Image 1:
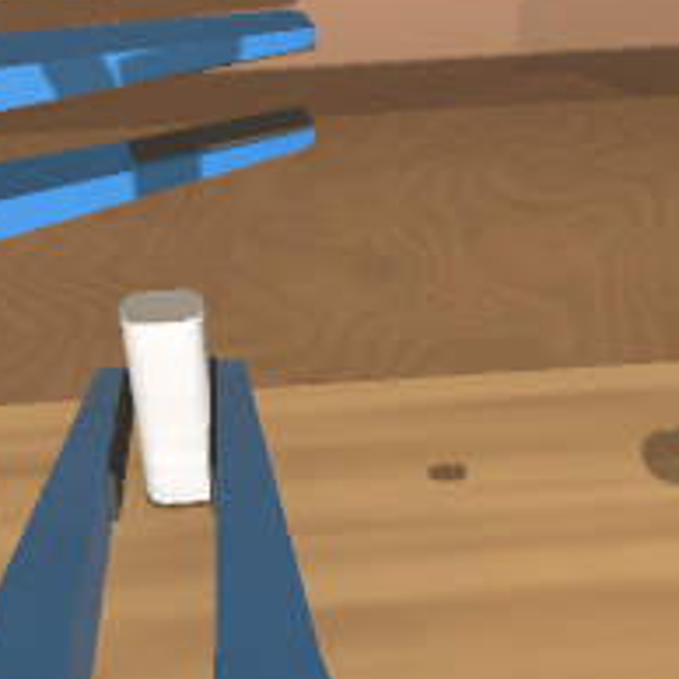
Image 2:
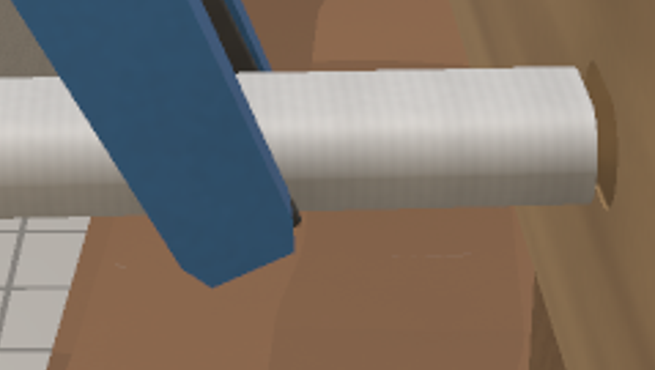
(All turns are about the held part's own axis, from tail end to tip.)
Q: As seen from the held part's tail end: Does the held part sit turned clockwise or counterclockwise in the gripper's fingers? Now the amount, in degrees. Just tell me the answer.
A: 0°
